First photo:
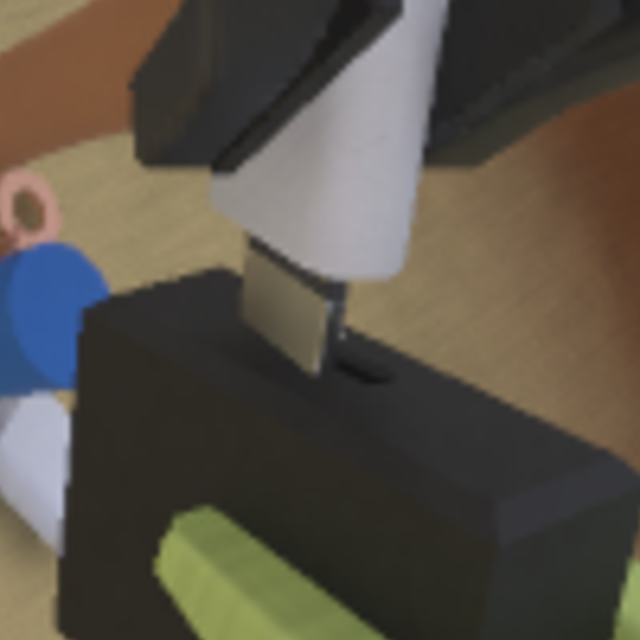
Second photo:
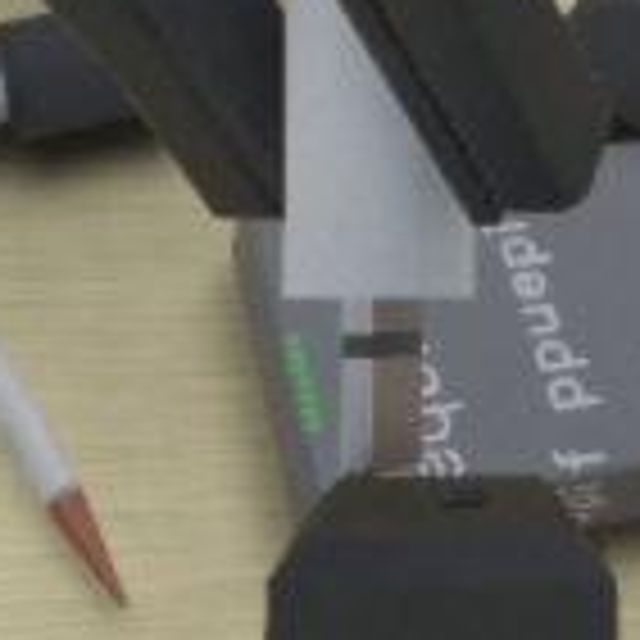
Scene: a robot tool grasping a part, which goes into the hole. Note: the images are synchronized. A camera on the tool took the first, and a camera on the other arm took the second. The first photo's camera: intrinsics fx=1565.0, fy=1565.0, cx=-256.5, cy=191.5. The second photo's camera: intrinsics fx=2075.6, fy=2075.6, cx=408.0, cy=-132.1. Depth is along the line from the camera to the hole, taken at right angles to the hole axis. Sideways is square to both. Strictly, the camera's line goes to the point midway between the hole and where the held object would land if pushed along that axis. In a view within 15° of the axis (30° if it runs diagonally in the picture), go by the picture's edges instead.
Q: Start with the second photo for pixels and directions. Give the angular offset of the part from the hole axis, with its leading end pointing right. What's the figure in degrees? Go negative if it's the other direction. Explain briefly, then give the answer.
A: Leading end at (383, 469)
20 mm back along its center line: (383, 163)
If it were straight, that would be at (383, 163)
The difference has a component of 0.0 px left
At about 14.72 px/mm, that's 0.0 / 14.72 = 0.0 mm
Its back end leans asin(0.0 / 20) = 0° that way
=> 0
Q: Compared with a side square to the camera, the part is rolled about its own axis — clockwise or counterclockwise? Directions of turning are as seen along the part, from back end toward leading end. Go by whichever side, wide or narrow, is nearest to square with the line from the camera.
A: Clockwise
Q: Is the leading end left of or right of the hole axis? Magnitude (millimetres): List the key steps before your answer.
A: Leading end at (383, 469), hole at (461, 497)
Gap along the axis ≈ 1.8 mm
Pushed straight in, it lands at (383, 497)
Its miss has a component of 78.1 px left
Scale that way ≈ 15.21 px/mm
Offset = 78.1 / 15.21 = 5.1 mm
=> 5.1 mm left
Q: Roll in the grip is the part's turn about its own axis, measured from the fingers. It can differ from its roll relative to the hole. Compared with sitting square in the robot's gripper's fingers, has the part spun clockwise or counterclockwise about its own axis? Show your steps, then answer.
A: Across its leading end, its midline runs from (369, 468) to (398, 469)
Square in the fingers, that would run from (370, 468) to (396, 469)
So it's rolled about 15° counterclockwise
=> Counterclockwise
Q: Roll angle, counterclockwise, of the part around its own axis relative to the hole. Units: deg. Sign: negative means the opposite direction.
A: -15
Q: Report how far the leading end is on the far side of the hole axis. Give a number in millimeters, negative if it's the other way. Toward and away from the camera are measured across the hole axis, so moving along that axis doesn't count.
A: 0.0
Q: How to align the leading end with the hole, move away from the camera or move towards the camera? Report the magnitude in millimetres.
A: 0.0 mm
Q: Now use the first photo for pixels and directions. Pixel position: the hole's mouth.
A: (321, 349)
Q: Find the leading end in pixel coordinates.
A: (284, 344)
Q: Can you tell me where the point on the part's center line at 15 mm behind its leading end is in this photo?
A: (306, 186)
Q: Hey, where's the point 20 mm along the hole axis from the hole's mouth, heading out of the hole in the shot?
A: (352, 141)
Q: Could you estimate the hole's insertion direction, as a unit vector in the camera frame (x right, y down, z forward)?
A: [0.00, 0.93, 0.36]
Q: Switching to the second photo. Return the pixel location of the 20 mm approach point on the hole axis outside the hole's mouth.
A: (459, 190)
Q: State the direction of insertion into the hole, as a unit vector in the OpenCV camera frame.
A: [0.00, 0.98, -0.21]
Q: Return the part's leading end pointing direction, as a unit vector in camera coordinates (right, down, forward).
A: [0.00, 0.98, -0.21]
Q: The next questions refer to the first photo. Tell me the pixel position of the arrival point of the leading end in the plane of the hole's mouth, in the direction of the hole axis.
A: (282, 362)
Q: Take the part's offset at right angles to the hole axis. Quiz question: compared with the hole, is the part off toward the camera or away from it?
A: Toward it
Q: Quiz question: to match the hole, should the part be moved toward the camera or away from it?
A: Away from it
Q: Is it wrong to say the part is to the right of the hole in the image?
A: Yes
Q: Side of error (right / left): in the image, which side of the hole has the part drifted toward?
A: Left
